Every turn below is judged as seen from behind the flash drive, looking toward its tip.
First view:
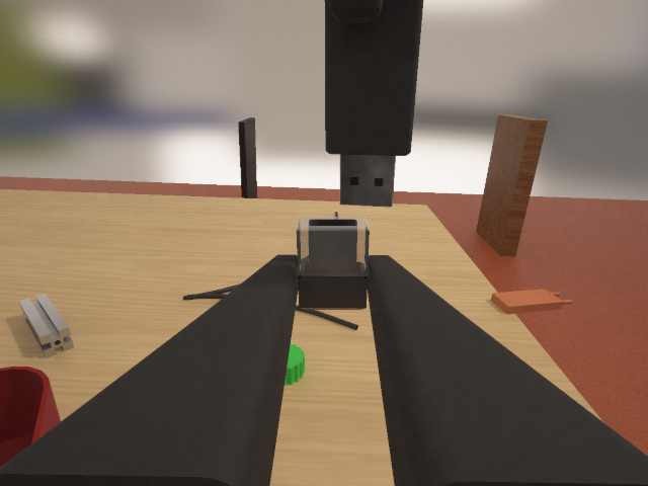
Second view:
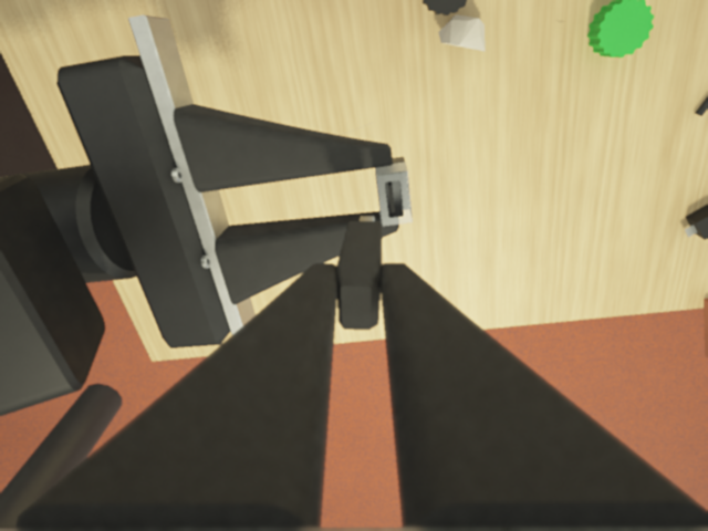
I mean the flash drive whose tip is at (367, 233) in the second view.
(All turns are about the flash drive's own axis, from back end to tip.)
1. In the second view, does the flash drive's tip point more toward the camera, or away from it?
away

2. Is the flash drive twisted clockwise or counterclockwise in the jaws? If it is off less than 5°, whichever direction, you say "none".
none
